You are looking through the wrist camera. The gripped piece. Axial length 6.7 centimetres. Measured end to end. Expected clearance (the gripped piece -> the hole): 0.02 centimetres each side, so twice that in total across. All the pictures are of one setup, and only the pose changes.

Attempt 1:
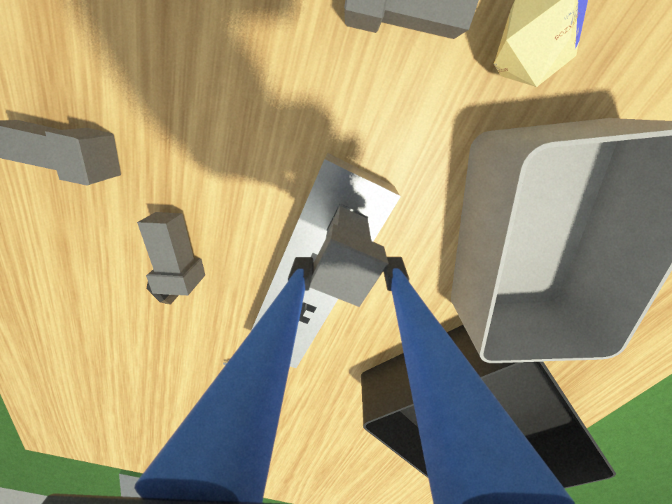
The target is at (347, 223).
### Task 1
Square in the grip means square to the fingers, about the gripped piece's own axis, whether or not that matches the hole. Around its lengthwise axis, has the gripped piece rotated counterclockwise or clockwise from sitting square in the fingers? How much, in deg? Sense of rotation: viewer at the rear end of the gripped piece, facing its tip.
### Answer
27 degrees clockwise

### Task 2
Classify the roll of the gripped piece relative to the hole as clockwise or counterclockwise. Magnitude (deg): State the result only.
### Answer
0 degrees

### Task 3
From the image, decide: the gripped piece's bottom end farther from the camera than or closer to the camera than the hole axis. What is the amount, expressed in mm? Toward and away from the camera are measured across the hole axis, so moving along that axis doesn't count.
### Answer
0.1 mm farther

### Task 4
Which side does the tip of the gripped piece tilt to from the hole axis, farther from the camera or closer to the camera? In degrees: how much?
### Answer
0 degrees

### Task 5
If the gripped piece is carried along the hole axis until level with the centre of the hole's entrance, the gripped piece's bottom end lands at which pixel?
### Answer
(347, 224)

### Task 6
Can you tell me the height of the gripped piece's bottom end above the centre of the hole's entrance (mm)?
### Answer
2.9

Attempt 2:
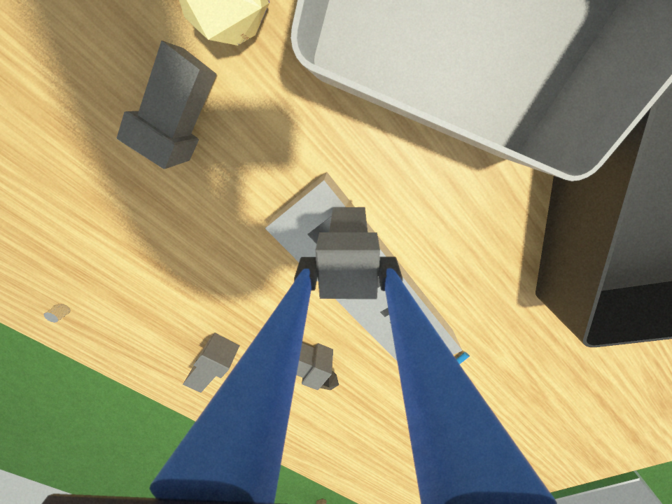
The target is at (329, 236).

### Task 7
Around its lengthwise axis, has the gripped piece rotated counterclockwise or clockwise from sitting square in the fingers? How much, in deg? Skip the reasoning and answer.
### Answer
0 degrees

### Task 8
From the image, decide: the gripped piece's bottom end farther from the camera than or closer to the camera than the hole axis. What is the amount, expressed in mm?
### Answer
13.9 mm closer

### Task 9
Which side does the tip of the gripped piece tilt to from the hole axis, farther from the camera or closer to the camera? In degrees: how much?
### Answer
3 degrees closer

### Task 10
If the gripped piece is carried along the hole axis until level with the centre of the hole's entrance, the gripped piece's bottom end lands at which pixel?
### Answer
(349, 221)

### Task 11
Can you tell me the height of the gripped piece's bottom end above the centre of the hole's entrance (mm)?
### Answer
0.9

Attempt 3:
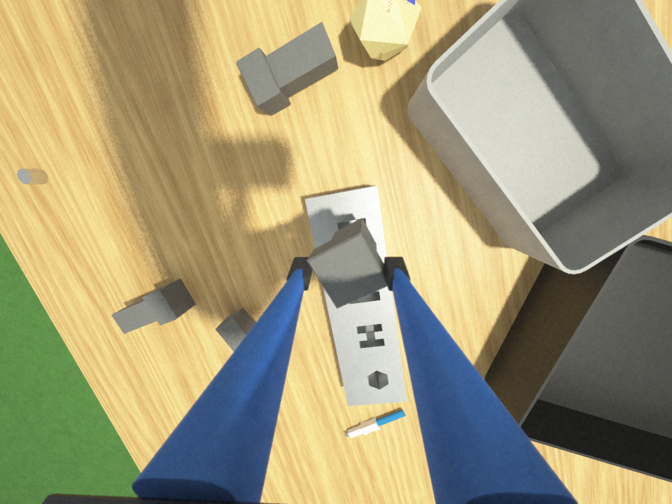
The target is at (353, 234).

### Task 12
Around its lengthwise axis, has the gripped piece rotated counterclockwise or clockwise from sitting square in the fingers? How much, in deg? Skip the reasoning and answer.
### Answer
29 degrees counterclockwise

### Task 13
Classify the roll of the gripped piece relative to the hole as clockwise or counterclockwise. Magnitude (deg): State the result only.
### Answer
19 degrees counterclockwise

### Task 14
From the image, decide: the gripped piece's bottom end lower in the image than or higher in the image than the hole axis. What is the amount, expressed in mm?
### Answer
1.5 mm higher

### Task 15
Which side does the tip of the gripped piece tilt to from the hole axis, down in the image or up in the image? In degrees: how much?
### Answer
4 degrees up

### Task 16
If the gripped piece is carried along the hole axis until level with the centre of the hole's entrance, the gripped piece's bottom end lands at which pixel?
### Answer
(356, 232)

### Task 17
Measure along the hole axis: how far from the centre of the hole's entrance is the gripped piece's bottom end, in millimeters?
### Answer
Hard to tell when looking along the axis: about 10 to 33 mm. A look from the side would help.

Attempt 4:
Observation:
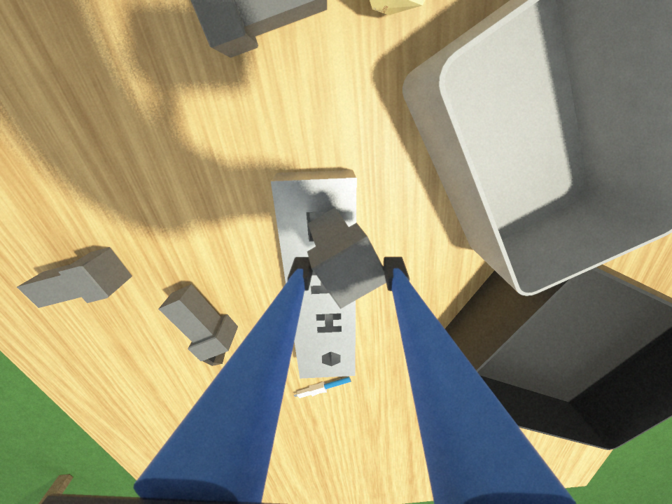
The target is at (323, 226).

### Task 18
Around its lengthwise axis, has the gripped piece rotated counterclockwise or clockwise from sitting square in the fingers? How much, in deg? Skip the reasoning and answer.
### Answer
26 degrees counterclockwise

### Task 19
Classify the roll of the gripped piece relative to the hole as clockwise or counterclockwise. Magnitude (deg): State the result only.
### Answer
26 degrees counterclockwise

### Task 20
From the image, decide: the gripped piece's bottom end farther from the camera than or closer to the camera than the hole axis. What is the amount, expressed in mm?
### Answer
0.4 mm closer

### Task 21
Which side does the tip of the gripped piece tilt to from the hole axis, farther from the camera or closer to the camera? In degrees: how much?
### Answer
1 degree farther

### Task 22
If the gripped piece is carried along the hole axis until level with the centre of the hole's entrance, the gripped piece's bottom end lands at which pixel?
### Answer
(328, 226)

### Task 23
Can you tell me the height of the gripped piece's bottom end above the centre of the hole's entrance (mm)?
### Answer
2.9

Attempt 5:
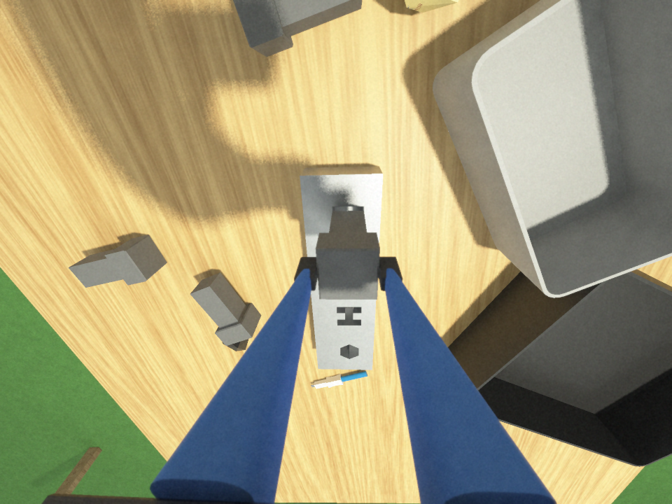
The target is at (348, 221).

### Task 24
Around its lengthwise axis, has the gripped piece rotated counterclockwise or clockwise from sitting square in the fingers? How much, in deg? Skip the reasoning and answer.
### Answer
0 degrees

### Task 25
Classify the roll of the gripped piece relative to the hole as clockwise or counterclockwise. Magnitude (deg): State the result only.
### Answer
0 degrees

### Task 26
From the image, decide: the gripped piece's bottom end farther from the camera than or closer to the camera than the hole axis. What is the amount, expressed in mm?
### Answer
0.0 mm

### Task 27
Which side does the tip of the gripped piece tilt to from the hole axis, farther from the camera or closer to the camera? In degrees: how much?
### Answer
0 degrees

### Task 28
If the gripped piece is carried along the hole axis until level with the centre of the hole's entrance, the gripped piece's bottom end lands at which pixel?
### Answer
(348, 221)

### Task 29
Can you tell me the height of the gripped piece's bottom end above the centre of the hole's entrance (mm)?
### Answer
8.3

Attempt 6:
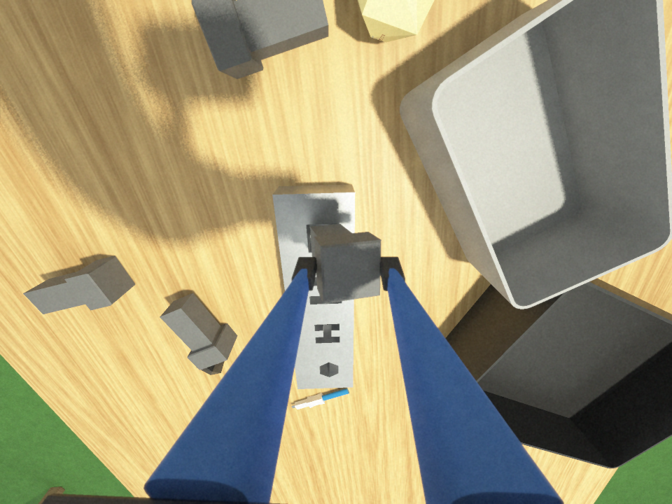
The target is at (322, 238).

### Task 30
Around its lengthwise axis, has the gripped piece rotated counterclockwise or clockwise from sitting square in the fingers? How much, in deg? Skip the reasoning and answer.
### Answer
1 degree counterclockwise

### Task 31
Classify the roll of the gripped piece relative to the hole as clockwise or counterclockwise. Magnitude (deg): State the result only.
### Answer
0 degrees

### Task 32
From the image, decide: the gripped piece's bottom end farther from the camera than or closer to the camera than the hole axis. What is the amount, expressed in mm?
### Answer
1.4 mm closer

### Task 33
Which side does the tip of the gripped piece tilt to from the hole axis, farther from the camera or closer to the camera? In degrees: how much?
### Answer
9 degrees farther

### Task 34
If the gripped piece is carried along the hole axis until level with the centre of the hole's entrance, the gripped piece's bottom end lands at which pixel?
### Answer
(326, 237)

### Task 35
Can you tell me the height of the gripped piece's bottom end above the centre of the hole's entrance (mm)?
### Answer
5.3
